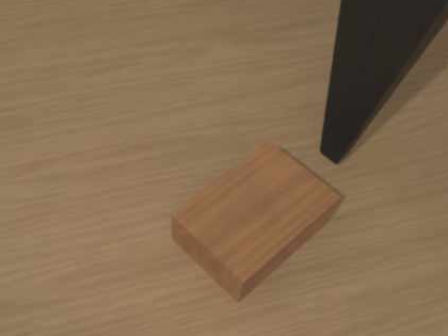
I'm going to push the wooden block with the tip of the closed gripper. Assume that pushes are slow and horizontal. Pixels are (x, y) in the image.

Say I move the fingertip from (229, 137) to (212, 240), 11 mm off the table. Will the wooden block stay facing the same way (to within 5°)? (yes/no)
no
